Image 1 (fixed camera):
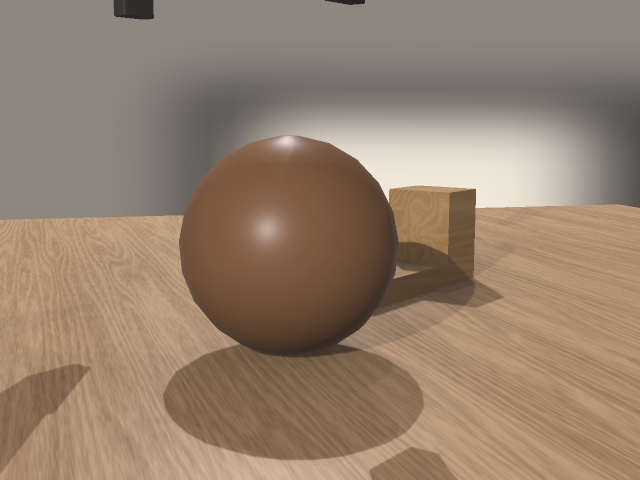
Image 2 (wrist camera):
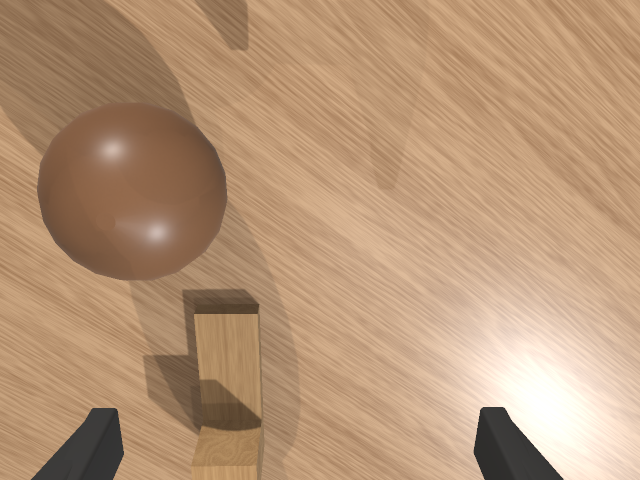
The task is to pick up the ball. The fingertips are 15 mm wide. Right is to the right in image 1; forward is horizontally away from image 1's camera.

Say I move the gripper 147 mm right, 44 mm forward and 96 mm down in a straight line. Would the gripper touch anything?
Yes.
